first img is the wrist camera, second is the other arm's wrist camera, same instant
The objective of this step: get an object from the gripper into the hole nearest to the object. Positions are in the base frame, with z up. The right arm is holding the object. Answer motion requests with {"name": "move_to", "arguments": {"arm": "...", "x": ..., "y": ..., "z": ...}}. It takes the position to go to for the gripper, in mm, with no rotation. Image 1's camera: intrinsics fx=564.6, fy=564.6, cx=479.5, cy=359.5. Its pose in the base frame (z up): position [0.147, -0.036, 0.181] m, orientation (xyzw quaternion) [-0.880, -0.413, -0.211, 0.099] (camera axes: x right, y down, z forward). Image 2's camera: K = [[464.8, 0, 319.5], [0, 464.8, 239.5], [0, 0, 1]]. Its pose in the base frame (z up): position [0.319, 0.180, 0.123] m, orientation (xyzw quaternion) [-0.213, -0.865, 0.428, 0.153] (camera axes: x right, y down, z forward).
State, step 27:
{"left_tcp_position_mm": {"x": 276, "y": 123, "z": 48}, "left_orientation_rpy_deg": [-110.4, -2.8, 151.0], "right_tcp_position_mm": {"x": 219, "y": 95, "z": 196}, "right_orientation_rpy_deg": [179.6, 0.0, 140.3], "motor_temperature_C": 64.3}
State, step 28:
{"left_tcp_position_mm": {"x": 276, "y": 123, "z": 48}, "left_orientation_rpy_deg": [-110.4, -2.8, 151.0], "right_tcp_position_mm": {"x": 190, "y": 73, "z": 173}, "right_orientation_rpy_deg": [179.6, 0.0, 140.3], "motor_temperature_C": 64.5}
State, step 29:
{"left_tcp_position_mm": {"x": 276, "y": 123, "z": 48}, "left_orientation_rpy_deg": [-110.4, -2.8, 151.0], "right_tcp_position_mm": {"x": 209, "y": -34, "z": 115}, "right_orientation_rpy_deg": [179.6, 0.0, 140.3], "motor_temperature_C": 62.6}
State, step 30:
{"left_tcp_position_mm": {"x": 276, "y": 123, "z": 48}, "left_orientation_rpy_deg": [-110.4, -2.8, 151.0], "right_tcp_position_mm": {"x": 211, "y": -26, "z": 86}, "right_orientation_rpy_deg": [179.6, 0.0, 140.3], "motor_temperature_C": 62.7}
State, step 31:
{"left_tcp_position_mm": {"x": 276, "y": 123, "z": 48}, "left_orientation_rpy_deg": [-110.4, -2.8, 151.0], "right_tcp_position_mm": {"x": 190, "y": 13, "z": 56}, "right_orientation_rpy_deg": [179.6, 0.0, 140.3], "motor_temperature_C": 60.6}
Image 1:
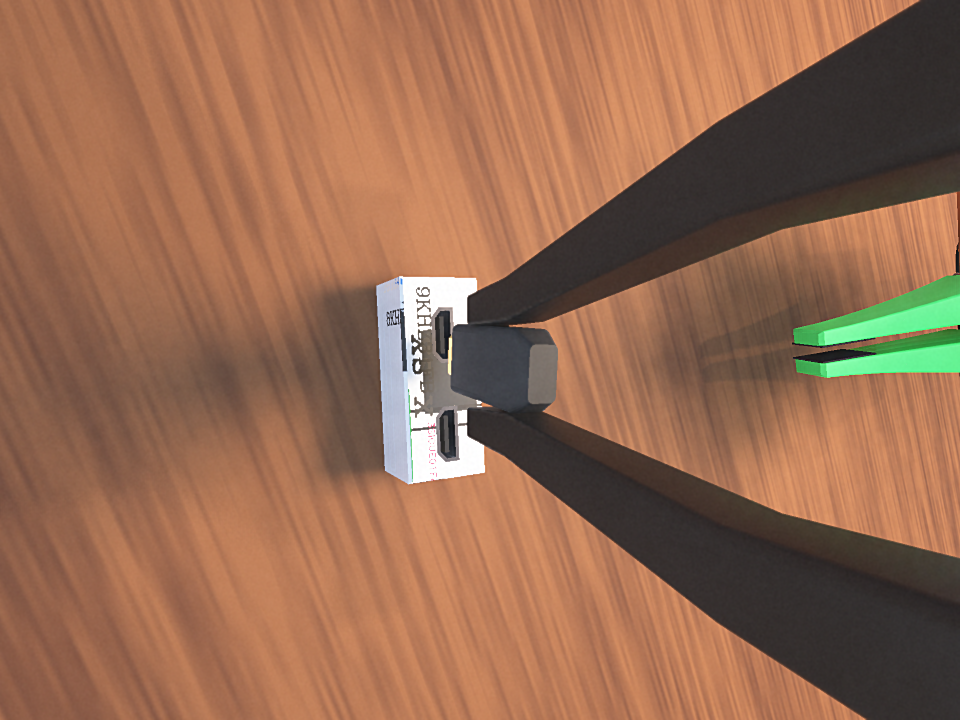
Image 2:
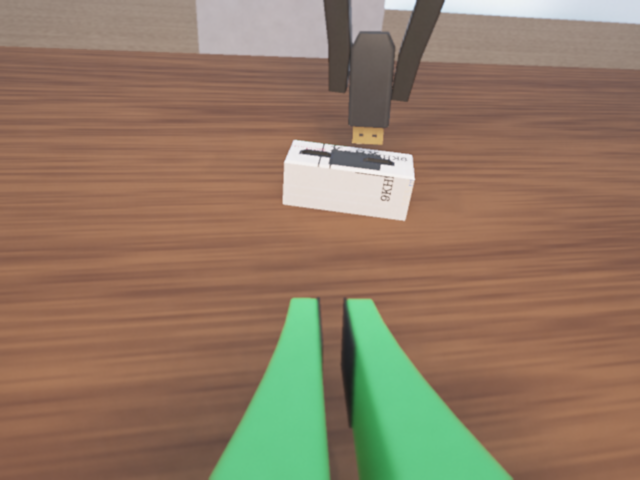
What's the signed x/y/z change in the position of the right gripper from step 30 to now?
{"x": -21, "y": 39, "z": -30}
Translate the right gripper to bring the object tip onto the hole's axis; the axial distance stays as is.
{"name": "move_to", "arguments": {"arm": "right", "x": 185, "y": 17, "z": 56}}
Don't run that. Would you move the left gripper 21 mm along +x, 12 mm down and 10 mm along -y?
{"name": "move_to", "arguments": {"arm": "left", "x": 297, "y": 113, "z": 36}}
